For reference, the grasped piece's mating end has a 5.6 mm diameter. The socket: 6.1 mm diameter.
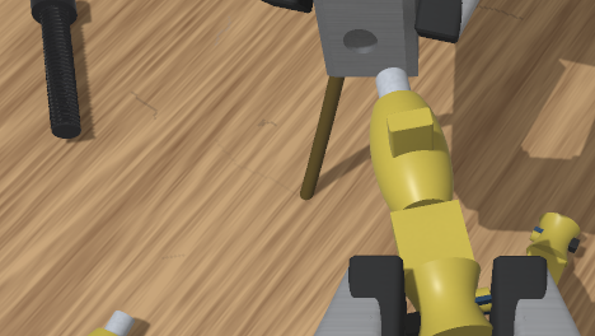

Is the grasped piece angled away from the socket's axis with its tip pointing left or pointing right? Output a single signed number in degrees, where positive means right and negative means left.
-12.9

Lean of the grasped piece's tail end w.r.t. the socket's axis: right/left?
right
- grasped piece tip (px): [391, 78]
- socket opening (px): [360, 41]
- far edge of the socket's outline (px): [360, 53]
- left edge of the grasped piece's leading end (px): [375, 79]
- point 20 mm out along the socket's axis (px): [354, 134]
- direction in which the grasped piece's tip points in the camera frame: [-0.22, -0.89, 0.41]
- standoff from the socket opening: 8 mm
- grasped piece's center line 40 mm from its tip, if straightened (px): [382, 286]
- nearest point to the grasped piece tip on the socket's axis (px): [358, 79]
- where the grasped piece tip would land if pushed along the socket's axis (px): [392, 40]
